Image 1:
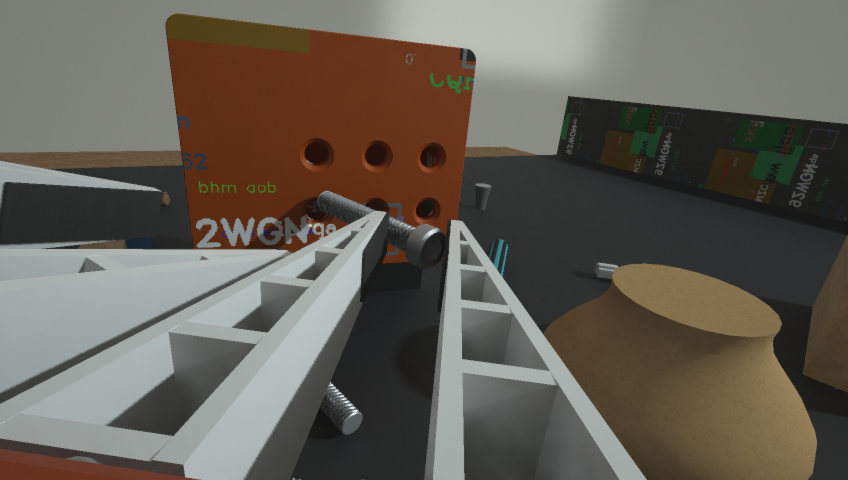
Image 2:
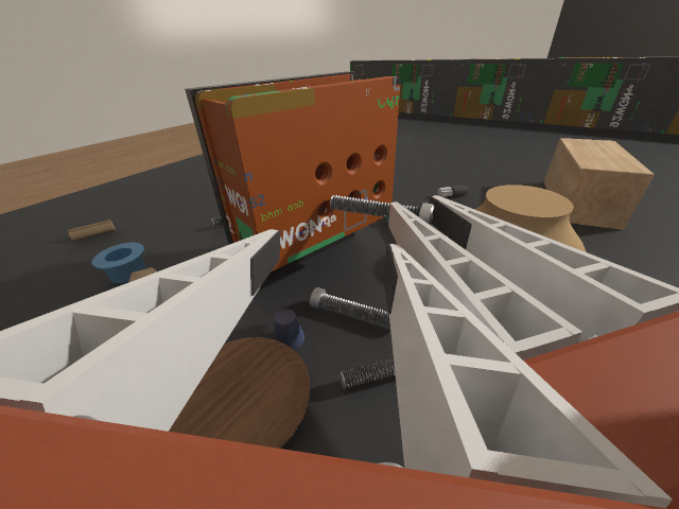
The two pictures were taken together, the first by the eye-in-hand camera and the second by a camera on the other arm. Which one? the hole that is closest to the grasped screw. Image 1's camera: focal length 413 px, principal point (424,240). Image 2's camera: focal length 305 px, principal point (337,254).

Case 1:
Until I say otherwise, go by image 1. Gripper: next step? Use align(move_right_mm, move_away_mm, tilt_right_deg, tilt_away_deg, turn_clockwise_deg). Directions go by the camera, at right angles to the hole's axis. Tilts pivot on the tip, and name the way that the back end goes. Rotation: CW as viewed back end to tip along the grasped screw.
align(-5.0, 5.6, -26, -10, 0)
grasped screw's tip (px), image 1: (325,201)
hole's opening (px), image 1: (317,213)
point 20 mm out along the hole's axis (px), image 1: (322,228)
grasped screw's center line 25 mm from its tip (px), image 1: (360,216)
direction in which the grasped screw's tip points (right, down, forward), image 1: [-0.72, -0.32, 0.61]
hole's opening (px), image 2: (325,211)
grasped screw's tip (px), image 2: (332,202)
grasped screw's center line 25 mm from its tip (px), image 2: (367,207)
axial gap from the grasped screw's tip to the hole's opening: 3.5 mm
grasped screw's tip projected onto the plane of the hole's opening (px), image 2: (328,200)
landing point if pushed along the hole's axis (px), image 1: (324,198)
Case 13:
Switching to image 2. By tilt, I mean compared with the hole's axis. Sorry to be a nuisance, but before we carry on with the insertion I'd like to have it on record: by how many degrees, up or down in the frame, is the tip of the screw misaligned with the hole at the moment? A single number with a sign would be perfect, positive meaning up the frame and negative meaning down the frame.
-16.1°
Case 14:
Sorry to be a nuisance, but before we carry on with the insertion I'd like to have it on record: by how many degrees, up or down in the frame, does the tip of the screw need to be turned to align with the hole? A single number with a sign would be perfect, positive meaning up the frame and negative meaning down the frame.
+16.1°
